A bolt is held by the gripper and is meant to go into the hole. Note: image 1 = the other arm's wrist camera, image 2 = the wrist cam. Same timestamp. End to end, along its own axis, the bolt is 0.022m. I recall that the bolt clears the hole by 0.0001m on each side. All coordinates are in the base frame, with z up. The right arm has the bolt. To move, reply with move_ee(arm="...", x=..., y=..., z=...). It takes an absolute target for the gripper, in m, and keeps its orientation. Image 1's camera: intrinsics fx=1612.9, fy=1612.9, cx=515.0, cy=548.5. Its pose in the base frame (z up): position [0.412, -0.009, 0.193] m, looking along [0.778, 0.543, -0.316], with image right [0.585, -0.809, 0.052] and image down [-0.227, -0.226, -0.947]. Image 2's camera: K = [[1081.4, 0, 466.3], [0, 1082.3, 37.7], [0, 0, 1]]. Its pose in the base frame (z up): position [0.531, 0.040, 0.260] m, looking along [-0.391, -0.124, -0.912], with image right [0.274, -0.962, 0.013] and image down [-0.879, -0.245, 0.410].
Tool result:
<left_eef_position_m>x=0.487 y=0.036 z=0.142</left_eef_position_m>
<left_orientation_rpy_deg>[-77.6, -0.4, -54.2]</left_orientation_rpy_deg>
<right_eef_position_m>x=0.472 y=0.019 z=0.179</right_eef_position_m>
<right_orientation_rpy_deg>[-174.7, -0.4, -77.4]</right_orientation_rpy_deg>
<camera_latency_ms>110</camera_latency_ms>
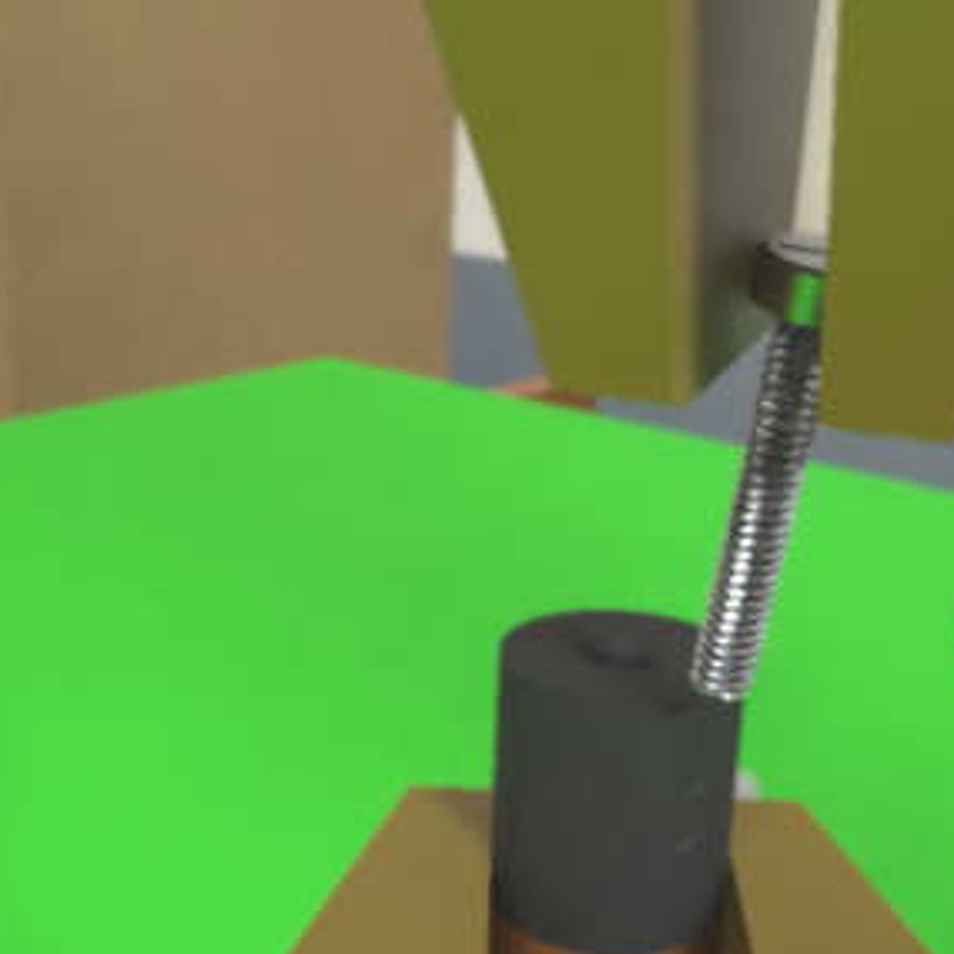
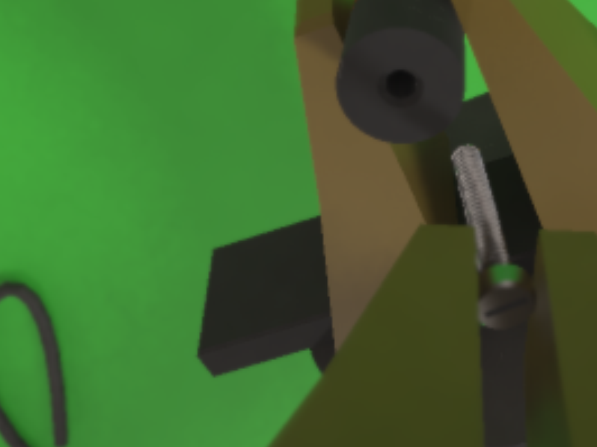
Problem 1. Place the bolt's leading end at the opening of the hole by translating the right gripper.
move_ee(arm="right", x=0.477, y=0.027, z=0.177)
